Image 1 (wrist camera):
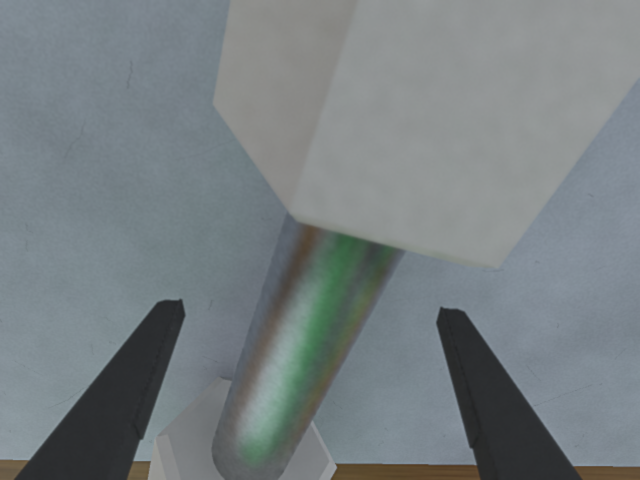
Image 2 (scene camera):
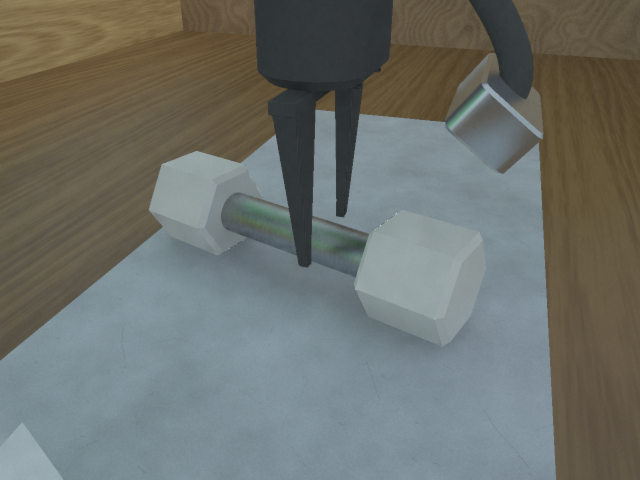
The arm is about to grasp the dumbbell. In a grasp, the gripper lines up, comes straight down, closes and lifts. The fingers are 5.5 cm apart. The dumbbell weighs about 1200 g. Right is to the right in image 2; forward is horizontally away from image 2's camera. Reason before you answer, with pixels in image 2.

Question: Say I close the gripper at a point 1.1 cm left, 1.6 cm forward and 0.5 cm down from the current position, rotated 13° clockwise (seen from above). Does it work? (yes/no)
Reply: Open fingertips: (277, 252) and (331, 214)
Their height above the table: 2.2 cm
Way in: clear.
The fingers overlap it by 1.4 cm from their tips.
Width at the pads: 2.3 cm
Once gripped, the pads press on it head-on.
Weight: about 1200 g
Center of mass: (301, 234), 0.2 cm horizontally from the middle of where it's gripped
The pads can hold that.
Answer: yes
